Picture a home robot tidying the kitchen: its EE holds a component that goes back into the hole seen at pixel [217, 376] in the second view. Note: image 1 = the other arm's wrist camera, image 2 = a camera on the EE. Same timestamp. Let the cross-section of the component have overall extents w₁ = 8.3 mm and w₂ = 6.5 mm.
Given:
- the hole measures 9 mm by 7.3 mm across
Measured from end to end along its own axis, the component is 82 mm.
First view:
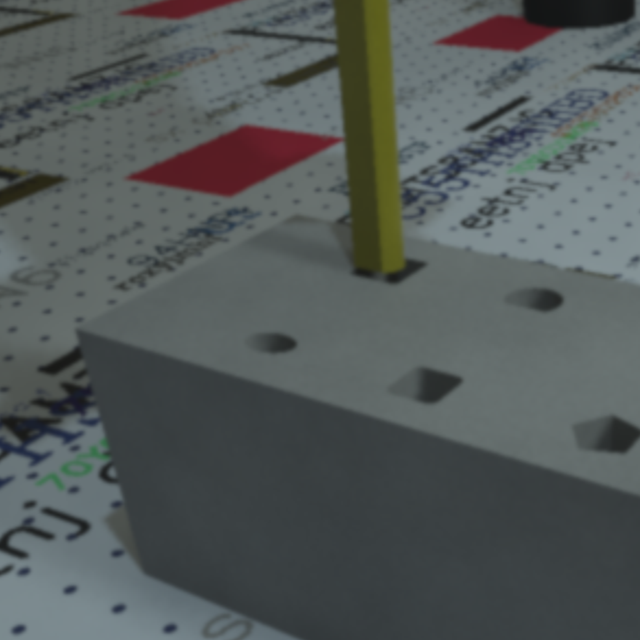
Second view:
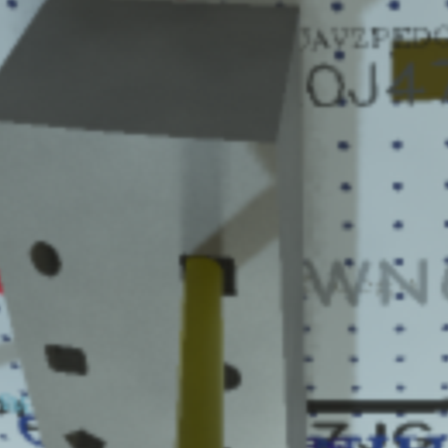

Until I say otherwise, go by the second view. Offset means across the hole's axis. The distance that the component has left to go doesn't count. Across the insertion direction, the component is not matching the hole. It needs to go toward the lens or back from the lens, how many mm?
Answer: Back from the lens, 26.6 mm.

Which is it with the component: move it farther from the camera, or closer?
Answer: Move it farther from the camera, 26.6 mm.

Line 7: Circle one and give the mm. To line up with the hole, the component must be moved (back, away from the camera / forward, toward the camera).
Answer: Back, away from the camera, 26.6 mm

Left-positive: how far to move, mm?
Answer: -7.0 mm

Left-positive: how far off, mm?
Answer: 7.0 mm

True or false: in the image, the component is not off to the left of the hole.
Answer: False

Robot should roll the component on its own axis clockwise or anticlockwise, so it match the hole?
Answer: anticlockwise

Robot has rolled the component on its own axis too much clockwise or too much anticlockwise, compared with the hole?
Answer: clockwise

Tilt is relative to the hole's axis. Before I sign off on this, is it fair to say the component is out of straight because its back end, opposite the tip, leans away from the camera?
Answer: No

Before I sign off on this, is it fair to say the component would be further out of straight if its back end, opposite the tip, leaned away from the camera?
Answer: No

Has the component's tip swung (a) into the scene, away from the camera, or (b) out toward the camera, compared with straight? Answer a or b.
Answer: a

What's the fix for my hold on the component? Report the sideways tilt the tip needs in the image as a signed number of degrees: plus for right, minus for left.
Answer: 7.1°

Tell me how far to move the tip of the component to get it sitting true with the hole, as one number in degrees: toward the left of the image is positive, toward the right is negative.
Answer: -7.1°
